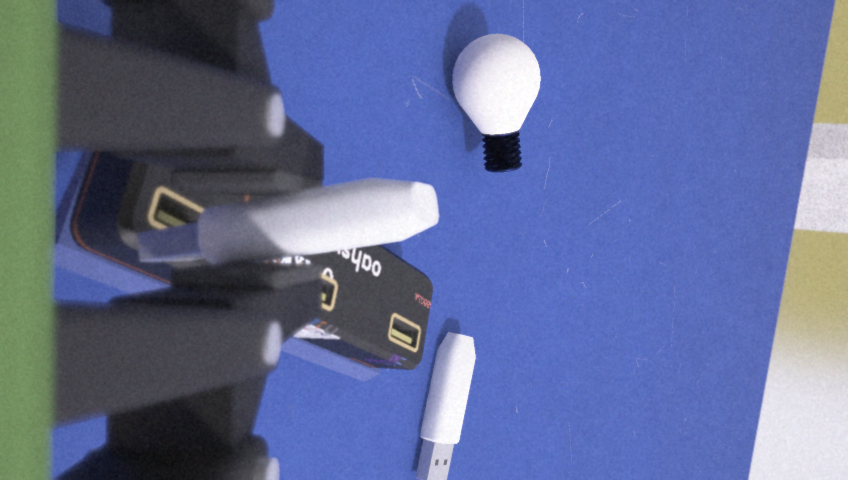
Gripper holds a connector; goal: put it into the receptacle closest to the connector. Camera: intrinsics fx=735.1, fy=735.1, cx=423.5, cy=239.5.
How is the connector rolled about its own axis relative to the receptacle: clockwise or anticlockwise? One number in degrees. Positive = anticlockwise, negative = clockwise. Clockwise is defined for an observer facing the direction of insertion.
22

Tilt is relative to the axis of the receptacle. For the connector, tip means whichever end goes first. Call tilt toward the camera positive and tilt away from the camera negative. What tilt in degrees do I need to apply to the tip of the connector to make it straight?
-11°

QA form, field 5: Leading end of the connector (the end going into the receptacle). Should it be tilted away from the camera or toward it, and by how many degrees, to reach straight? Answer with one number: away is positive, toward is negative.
11°

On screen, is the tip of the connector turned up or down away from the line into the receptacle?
down

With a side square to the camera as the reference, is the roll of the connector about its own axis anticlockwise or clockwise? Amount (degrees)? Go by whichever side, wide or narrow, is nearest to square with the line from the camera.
6° clockwise

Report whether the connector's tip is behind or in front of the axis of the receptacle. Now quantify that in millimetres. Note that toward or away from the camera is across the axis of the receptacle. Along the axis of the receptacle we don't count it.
8.3 mm in front

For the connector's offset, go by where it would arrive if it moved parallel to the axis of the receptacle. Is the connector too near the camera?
Yes

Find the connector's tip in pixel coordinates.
(163, 247)

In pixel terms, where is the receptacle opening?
(184, 219)

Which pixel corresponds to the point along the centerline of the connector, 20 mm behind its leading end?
(270, 229)

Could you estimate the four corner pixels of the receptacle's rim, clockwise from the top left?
(160, 191), (214, 220), (207, 246), (151, 219)

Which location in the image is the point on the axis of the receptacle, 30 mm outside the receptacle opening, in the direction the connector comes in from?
(320, 209)

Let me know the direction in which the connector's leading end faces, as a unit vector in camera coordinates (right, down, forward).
[-0.93, 0.14, 0.35]

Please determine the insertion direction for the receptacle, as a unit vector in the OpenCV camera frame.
[-0.86, 0.04, 0.51]

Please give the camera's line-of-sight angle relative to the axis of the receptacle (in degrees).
41

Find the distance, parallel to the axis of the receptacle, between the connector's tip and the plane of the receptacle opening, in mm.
4.2 mm

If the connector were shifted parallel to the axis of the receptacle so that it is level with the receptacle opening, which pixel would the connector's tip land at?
(146, 248)
